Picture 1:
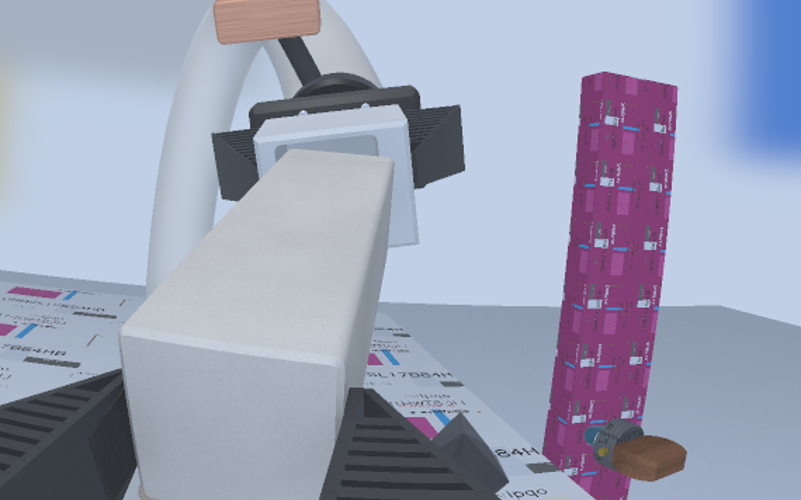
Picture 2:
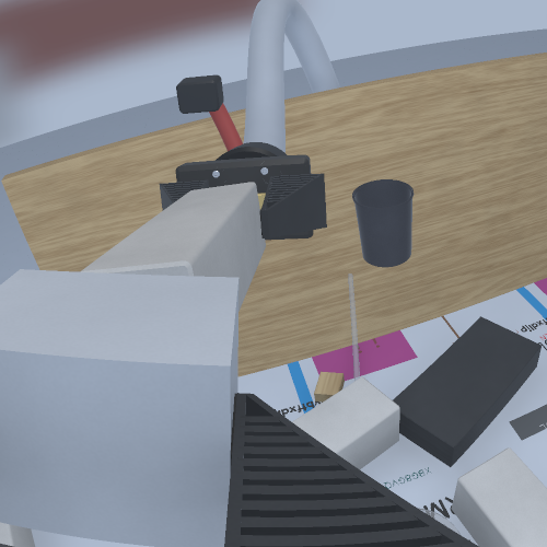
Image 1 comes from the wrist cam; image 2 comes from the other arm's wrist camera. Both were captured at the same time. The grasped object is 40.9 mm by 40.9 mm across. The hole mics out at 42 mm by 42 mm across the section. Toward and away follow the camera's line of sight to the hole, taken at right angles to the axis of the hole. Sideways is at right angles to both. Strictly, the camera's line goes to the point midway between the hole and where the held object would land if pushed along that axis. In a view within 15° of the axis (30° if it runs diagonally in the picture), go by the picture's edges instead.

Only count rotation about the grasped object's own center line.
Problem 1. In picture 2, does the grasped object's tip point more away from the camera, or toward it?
toward
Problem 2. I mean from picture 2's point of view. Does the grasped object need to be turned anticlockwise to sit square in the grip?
no
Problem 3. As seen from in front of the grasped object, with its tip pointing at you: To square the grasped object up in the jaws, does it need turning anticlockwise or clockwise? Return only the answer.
clockwise
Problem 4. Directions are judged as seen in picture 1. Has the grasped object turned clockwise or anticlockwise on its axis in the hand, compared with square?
clockwise
